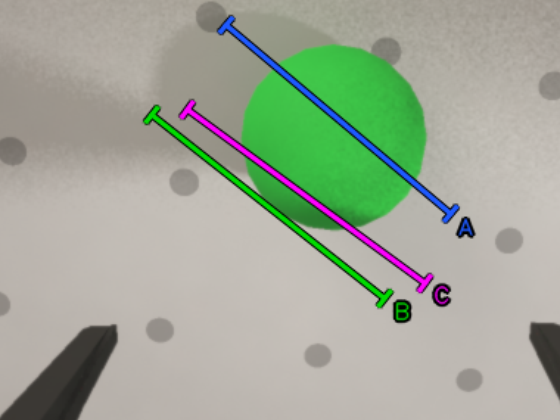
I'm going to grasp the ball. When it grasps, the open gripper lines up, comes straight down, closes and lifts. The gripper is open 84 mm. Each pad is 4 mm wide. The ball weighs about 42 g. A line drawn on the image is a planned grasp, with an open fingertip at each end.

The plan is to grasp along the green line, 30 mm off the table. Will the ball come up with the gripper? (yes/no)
no
